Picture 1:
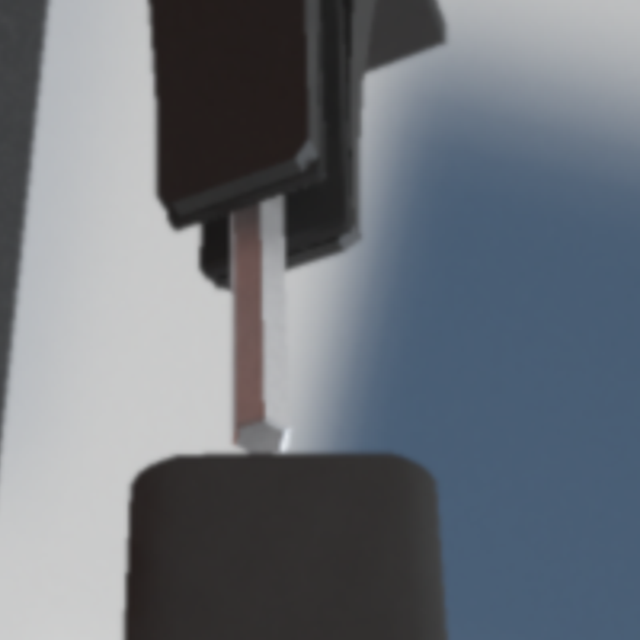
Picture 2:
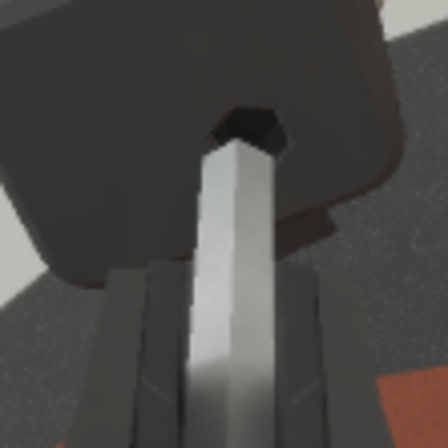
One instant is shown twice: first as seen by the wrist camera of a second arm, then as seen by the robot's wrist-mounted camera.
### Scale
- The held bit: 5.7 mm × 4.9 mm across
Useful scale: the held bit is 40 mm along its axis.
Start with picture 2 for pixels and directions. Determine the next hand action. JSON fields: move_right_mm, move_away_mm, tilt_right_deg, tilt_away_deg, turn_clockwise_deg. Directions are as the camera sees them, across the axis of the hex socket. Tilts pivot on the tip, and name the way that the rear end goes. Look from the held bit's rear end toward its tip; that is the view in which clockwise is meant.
{"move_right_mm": 1.0, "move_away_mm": 2.1, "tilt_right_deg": 1, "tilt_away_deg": -1, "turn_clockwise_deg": -21}
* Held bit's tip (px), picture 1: (260, 439)
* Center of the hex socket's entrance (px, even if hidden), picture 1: (234, 526)
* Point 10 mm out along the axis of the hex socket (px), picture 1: (235, 435)
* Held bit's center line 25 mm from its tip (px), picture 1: (257, 240)
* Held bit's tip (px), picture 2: (238, 172)
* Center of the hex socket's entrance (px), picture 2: (251, 141)
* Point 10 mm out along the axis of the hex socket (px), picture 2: (251, 200)
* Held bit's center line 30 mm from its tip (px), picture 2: (230, 422)
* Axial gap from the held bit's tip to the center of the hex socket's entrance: 9.7 mm
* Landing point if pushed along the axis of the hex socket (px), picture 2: (238, 116)
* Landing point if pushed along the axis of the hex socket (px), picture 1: (261, 526)

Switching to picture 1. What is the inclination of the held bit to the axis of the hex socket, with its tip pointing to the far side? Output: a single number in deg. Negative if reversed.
-1

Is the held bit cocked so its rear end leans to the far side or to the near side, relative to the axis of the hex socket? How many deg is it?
Far side, 1 degree
